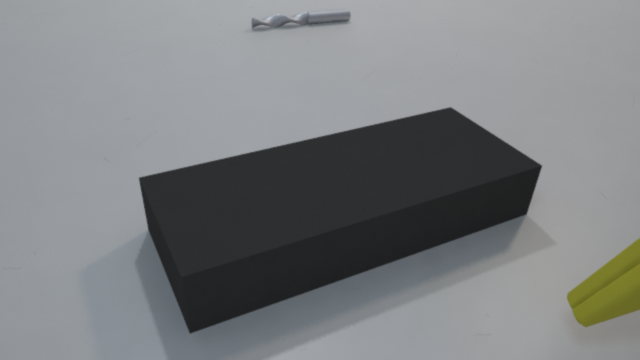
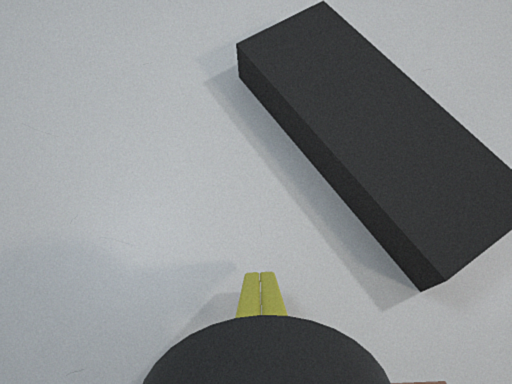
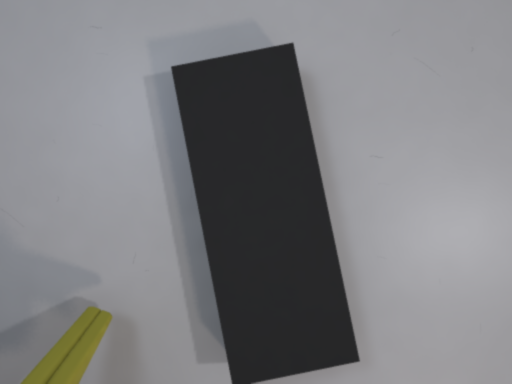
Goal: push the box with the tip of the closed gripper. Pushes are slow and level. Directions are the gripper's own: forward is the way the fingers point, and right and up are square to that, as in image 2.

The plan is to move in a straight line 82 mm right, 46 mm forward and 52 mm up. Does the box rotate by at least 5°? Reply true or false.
true
